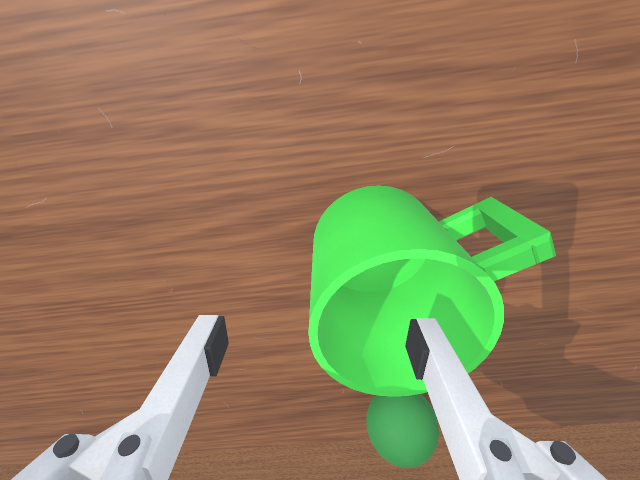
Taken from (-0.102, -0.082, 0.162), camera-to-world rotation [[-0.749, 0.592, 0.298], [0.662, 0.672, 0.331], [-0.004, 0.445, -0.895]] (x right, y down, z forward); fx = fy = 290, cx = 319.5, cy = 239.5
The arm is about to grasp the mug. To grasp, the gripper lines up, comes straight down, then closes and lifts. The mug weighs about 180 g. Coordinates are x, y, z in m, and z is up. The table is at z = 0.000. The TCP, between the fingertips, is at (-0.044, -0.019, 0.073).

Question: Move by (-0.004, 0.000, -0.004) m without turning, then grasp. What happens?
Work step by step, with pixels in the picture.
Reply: Open fingertips: (236, 317) and (413, 319)
Their height above the table: 0.069 m
Way in: clear.
The fingers overlap it by 0.008 m from their tips.
Width at the pads: 0.003 m
Once gripped, the pads press on it about 10° from head-on.
Weight: about 180 g
Center of mass: (393, 267), 0.040 m horizontally from the middle of where it's gripped
The pads can hold that.
Answer: It's held firmly, and lifts cleanly.
